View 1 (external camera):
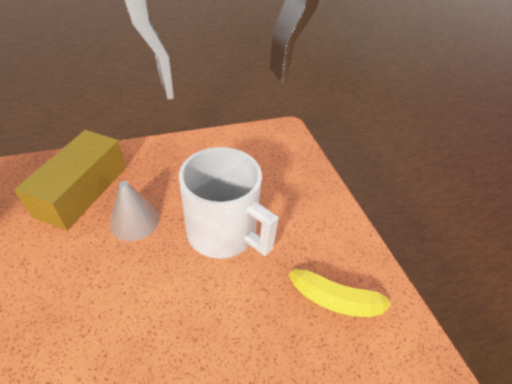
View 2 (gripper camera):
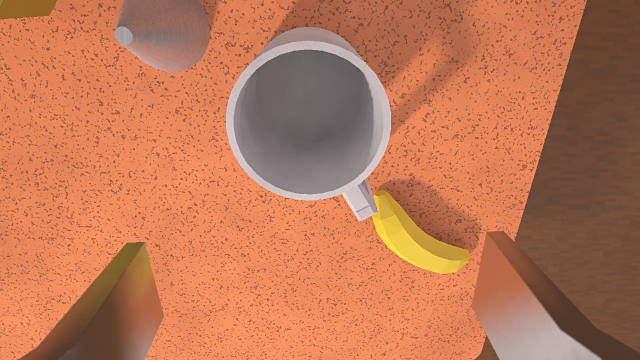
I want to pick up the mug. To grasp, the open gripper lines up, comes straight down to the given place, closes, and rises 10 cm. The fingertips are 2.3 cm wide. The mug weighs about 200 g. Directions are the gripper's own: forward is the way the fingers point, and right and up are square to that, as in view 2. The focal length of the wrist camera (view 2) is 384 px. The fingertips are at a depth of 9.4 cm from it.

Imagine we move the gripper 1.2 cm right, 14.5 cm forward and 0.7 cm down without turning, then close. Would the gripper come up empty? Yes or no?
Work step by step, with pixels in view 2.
Open fingertips: (266, 125) and (399, 122)
Their height above the table: 3.8 cm
Way in: a finger hits the mug at (250, 176).
Answer: Yes

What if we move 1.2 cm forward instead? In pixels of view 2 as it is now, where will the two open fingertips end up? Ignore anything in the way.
(170, 250) and (461, 241)

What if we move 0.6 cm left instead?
(131, 282) and (455, 272)

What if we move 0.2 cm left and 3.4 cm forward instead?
(186, 210) and (429, 203)
